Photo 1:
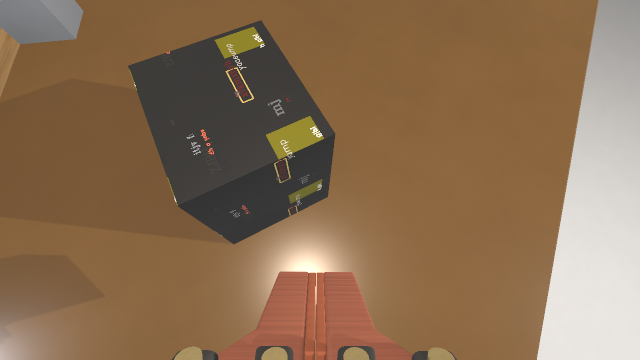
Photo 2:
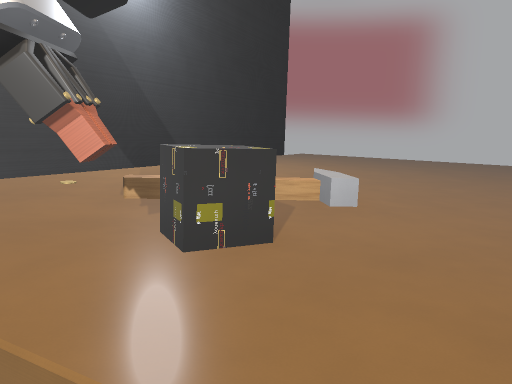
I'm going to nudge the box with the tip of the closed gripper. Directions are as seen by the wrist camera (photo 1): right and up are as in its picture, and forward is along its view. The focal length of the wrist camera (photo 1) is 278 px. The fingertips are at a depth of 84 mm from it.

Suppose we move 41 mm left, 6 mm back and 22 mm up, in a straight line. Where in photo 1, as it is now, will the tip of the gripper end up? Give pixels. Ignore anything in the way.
(171, 231)

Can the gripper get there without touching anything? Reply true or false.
true

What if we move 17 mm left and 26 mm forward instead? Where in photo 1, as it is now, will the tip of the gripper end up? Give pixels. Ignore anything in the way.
(273, 273)

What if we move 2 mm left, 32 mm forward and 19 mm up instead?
(311, 223)

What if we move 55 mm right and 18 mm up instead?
(498, 243)

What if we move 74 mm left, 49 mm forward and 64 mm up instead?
(162, 122)

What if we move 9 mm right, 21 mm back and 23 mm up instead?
(354, 240)
